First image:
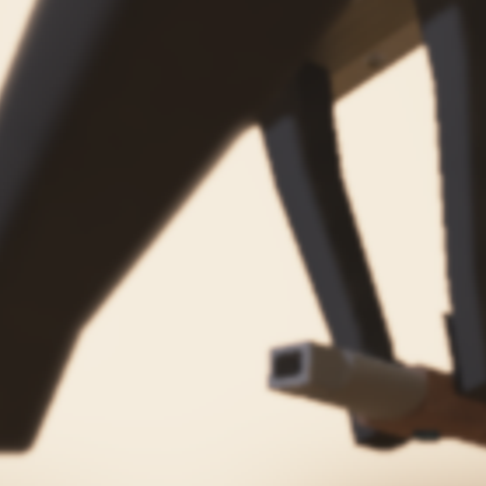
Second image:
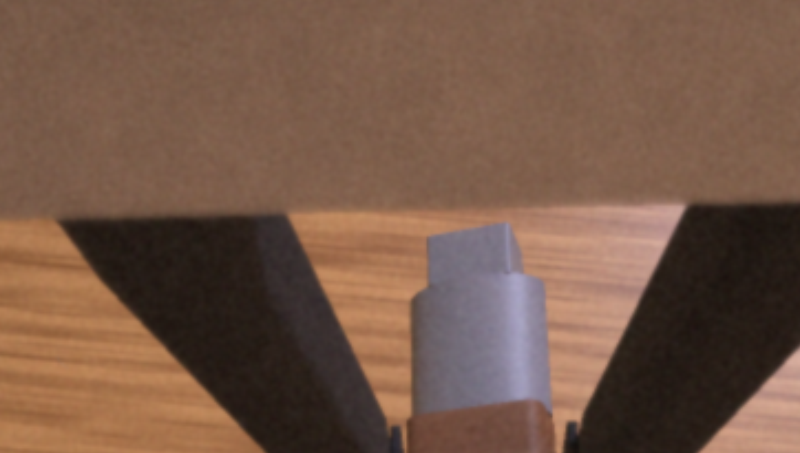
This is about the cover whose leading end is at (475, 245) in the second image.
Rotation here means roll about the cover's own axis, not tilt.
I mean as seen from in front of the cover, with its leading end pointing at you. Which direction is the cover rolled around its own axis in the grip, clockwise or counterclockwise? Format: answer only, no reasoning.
clockwise
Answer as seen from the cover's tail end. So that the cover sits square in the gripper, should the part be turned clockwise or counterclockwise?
clockwise
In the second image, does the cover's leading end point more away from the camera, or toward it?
away
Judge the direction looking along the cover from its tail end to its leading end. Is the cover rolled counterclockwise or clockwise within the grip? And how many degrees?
counterclockwise, 15°
